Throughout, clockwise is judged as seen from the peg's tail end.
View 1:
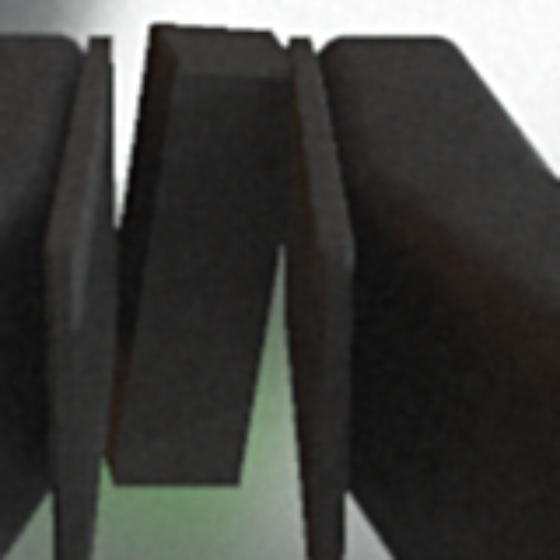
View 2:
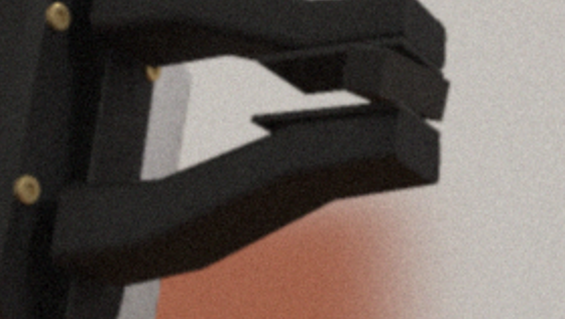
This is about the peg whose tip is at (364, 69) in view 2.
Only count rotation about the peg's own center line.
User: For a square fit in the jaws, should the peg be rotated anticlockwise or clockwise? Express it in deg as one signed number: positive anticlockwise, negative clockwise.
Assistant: -13
